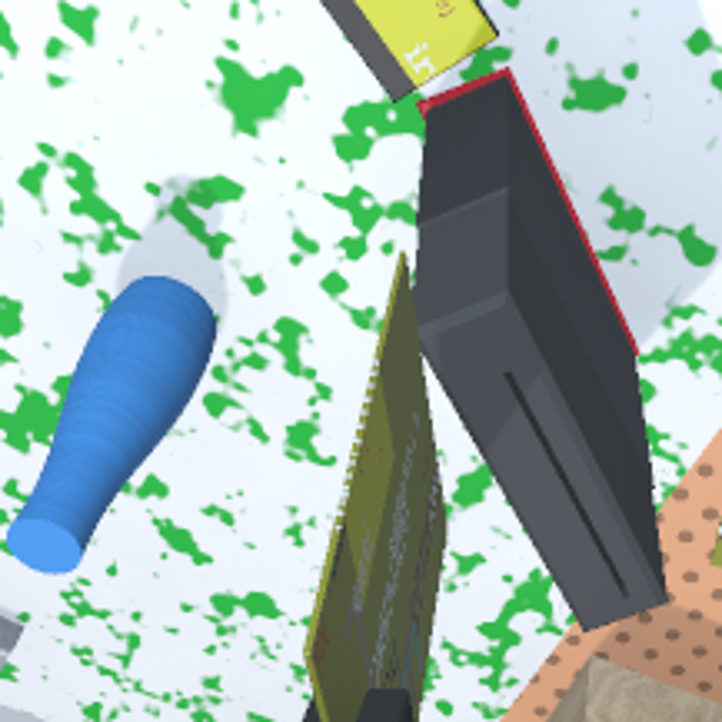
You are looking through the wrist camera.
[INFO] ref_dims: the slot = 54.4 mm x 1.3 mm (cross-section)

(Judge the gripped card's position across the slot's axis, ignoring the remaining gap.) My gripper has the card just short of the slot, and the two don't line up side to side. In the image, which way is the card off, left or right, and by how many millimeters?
Left, 24.8 mm
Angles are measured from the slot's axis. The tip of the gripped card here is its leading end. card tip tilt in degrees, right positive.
4
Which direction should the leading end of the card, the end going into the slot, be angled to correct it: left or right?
left
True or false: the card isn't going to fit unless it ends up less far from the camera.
False
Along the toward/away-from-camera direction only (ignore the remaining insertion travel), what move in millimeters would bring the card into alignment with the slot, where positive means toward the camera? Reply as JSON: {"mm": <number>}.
{"mm": -23.8}
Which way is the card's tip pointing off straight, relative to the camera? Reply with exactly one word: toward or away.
toward
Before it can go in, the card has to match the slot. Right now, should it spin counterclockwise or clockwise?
counterclockwise
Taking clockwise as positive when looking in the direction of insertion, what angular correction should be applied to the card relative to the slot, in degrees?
-20°
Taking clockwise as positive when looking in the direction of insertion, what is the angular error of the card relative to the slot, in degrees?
20°
